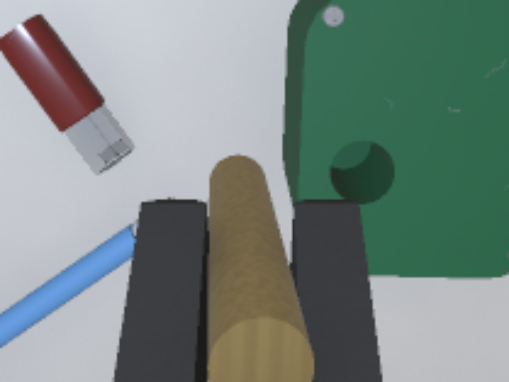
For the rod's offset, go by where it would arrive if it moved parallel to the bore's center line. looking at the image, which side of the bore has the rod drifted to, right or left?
left

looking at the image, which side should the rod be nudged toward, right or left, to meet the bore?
right

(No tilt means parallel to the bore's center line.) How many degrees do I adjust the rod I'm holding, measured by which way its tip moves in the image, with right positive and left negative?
2°

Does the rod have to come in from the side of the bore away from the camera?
No
